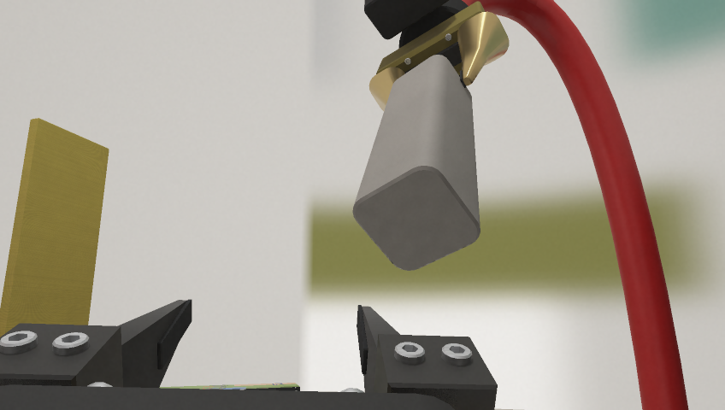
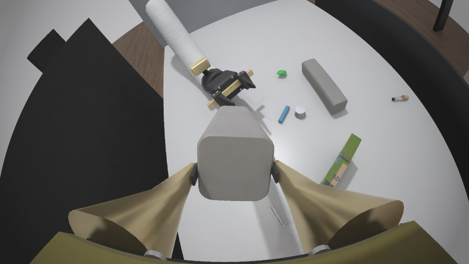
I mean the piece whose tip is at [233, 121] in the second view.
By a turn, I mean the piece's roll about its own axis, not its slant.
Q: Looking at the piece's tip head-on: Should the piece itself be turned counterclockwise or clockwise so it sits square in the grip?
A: Clockwise
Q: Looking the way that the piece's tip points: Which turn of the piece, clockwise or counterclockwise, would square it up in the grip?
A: Counterclockwise
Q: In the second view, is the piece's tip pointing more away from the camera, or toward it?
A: Away
